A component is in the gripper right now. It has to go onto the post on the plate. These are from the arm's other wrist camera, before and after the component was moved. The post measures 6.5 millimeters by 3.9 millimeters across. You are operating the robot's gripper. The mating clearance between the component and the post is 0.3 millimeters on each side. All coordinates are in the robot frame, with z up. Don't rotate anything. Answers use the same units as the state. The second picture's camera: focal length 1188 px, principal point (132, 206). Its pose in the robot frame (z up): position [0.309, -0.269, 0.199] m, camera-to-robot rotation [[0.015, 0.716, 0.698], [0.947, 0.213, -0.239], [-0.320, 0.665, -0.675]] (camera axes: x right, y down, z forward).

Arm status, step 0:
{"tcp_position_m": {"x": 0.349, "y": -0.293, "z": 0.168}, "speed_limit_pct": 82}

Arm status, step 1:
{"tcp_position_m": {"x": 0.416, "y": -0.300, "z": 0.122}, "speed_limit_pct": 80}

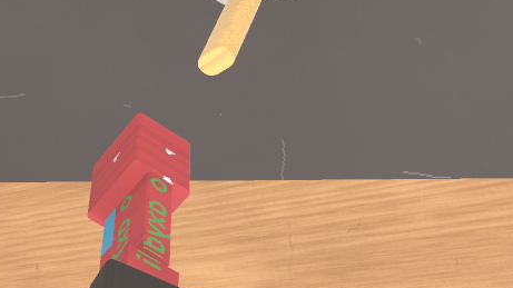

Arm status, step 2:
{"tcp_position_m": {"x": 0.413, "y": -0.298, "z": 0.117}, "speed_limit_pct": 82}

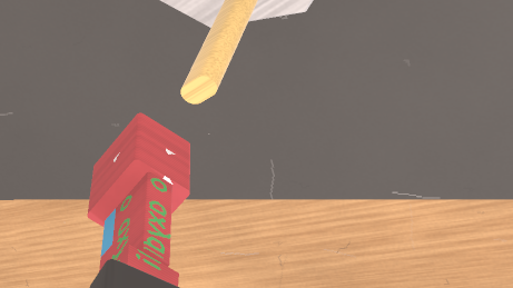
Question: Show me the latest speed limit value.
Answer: 82%
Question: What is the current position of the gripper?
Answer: {"x": 0.413, "y": -0.298, "z": 0.117}
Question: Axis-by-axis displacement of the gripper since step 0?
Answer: {"x": 0.064, "y": -0.005, "z": -0.051}
